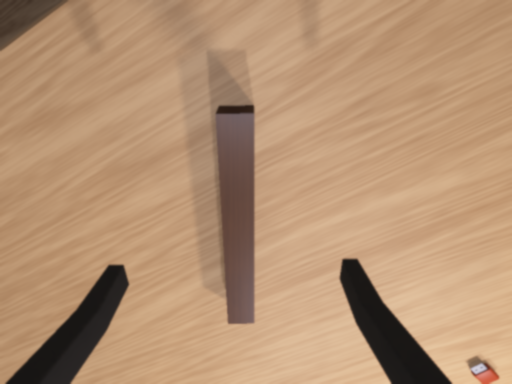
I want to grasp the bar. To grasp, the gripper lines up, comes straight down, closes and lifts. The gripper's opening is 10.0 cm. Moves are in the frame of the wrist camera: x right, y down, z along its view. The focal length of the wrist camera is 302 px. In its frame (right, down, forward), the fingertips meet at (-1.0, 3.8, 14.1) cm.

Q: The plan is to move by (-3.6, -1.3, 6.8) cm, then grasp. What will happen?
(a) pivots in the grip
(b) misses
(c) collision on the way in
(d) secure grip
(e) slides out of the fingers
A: d

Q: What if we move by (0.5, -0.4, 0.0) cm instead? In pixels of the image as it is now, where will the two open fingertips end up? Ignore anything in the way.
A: (136, 266) and (350, 261)

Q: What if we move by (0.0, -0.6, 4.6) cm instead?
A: (158, 245) and (319, 241)
